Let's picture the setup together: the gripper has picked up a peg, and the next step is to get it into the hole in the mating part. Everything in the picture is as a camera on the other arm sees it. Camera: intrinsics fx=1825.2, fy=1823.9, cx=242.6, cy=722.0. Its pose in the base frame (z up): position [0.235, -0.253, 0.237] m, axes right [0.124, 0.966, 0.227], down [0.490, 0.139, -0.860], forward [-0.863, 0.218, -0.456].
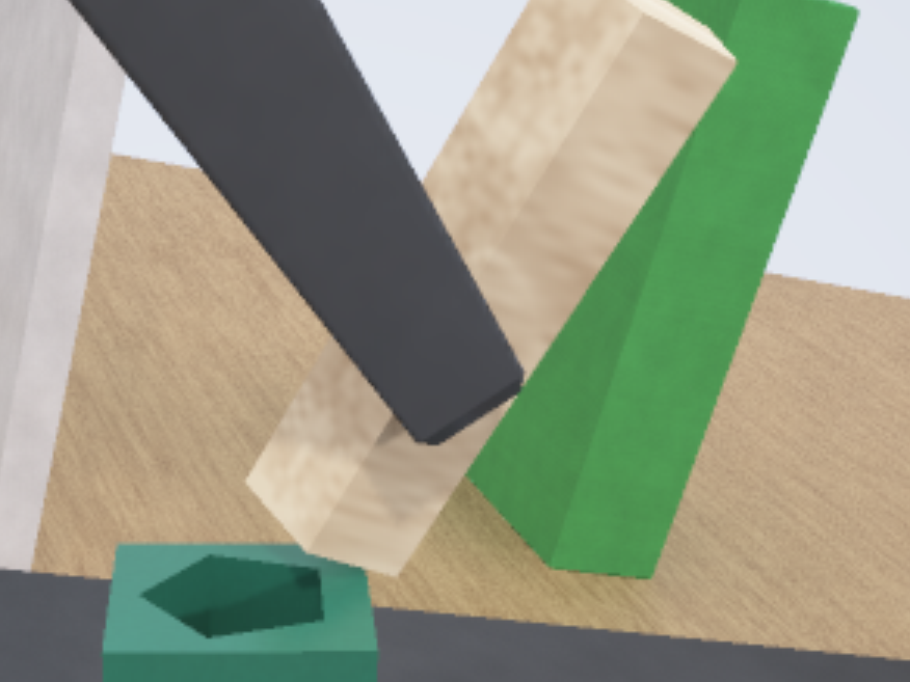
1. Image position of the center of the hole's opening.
(239, 594)
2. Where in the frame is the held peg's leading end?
(326, 520)
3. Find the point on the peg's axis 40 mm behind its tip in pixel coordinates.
(610, 67)
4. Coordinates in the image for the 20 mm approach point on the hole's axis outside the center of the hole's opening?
(238, 345)
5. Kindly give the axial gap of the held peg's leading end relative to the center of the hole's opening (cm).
0.34 cm
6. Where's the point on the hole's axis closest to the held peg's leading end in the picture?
(239, 554)
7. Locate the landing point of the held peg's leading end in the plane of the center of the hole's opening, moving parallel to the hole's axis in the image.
(326, 558)
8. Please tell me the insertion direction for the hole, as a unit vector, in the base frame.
[0.00, 0.23, -0.97]
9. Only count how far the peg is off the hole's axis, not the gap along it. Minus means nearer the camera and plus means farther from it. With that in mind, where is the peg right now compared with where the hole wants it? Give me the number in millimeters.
+6.8 mm
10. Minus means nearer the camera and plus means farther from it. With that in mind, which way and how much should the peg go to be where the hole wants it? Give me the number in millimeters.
-6.8 mm
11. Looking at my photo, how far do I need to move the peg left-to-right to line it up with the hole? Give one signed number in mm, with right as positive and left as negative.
-6.9 mm
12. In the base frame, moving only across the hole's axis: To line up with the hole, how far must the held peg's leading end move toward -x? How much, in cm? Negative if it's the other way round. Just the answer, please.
-0.58
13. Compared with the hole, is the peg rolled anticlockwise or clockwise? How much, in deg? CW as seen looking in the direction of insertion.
anticlockwise, 2°
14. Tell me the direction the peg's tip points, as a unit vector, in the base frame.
[-0.13, -0.24, -0.96]
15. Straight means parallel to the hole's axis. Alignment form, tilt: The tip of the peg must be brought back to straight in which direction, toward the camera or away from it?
The tip must be brought back 4° toward the camera.
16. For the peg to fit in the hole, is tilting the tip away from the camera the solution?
No
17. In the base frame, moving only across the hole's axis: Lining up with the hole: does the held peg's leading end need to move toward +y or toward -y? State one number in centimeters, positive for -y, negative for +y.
0.76
